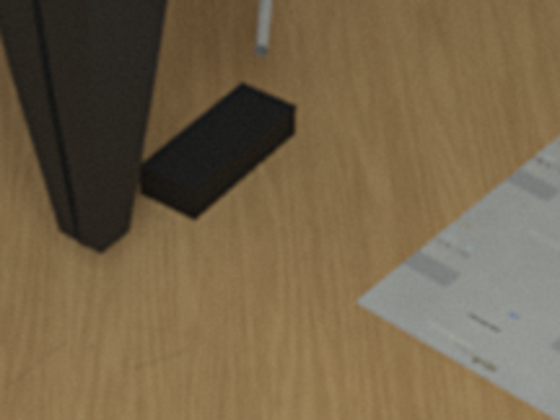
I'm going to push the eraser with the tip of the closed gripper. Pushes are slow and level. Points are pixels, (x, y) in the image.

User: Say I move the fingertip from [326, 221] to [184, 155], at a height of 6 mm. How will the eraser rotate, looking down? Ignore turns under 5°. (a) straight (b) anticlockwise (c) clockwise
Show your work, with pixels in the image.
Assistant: In the image, it goes mostly left.
The center of mass is at [219, 149].
The push's line passes below the center of mass.
Pushing left, below the center of mass, turns it clockwise.
Answer: c
